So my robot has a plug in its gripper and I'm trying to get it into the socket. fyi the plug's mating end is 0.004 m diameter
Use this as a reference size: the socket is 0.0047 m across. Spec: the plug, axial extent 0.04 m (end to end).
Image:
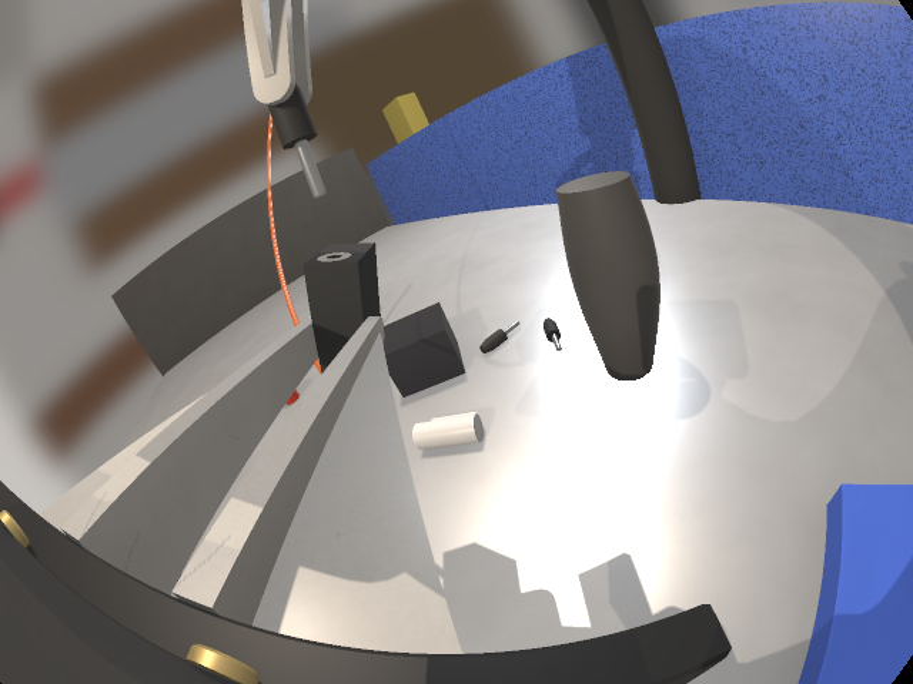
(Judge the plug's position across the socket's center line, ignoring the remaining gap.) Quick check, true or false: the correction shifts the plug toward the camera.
True
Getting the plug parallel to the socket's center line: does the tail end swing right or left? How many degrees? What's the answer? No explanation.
Right, 16.7°
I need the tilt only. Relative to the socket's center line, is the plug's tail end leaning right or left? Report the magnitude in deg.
Left, 16.7°
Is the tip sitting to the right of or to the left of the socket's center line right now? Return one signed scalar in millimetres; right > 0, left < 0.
-2.4
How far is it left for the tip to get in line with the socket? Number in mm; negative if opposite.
-2.4
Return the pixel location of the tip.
(320, 196)
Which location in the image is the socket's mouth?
(334, 256)
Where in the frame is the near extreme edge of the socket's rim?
(334, 258)
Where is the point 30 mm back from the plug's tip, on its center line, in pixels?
(287, 106)
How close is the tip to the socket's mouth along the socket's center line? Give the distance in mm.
17.6 mm
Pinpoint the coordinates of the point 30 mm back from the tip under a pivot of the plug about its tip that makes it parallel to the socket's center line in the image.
(316, 96)
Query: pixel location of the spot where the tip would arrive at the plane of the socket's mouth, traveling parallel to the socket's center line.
(325, 254)
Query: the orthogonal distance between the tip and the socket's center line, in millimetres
5.1 mm
